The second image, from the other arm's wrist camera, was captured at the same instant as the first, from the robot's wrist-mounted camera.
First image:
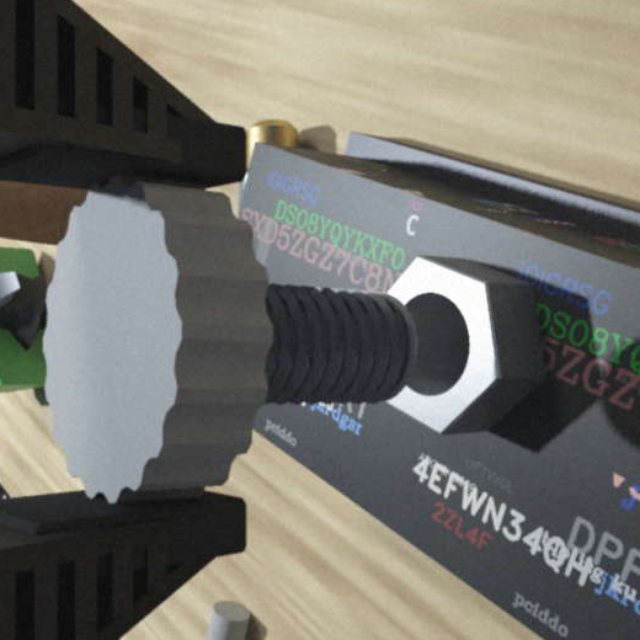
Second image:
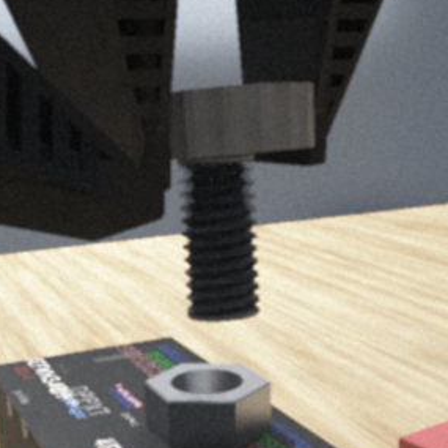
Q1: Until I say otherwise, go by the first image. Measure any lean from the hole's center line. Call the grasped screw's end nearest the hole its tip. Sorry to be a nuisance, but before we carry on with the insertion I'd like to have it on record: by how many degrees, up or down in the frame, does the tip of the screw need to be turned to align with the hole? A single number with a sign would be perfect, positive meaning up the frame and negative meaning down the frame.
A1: +2°
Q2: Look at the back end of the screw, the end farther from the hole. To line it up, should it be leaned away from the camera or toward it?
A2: Toward it
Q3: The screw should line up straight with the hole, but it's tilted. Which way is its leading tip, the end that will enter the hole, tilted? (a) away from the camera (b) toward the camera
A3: b
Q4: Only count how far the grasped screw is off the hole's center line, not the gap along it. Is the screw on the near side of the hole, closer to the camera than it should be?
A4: Yes
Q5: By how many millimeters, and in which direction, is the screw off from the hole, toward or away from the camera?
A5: 5.8 mm toward the camera
